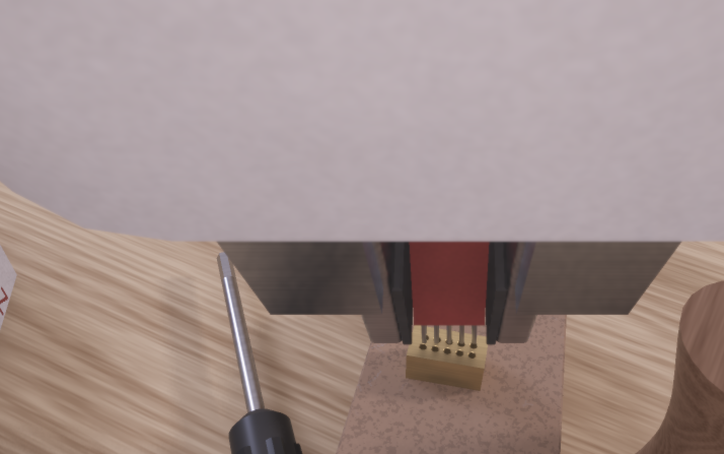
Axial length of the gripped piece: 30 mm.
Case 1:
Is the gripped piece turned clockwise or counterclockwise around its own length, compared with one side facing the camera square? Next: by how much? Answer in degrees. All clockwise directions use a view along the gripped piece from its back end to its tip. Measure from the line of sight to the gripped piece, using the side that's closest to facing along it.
0°
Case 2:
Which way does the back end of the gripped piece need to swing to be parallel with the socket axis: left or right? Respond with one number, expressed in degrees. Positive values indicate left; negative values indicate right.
-4
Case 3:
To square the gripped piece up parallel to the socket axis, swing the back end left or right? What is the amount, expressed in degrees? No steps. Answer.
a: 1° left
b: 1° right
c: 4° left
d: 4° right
d
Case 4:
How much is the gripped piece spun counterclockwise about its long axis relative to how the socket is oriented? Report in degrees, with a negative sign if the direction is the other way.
+9
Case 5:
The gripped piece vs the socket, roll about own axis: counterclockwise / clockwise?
counterclockwise
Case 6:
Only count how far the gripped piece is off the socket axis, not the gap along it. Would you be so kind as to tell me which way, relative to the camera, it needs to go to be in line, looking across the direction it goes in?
Toward the camera
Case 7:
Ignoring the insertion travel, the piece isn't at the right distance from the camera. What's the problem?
It's too far from the camera.
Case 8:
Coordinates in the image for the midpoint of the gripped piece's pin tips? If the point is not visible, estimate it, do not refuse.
(449, 337)
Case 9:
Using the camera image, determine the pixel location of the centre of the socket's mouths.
(448, 346)
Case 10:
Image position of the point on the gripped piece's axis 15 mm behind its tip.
(449, 285)
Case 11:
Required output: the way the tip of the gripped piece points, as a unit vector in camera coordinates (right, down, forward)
[0.00, 0.71, 0.70]
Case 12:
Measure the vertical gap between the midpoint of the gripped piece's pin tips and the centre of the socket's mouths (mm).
2.1
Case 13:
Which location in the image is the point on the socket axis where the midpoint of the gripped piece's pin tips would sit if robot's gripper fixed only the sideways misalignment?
(449, 339)
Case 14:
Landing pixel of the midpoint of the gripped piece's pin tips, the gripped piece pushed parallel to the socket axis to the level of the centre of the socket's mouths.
(448, 343)
